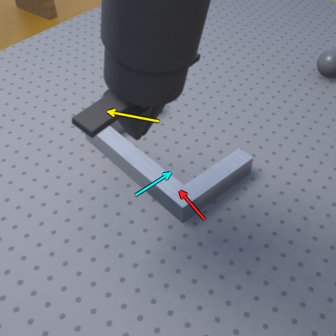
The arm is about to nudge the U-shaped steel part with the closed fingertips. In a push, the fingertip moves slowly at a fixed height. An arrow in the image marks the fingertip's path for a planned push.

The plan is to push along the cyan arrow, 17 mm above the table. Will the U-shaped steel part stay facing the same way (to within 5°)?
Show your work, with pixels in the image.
The push goes from (136, 194) to (169, 173).
In the image, it goes mostly right.
The center of mass is at (154, 154). Projected to the push's height, it's at (153, 150).
The push's line passes below the center of mass.
Pushing right, below the center of mass, turns it counterclockwise.
Answer: No
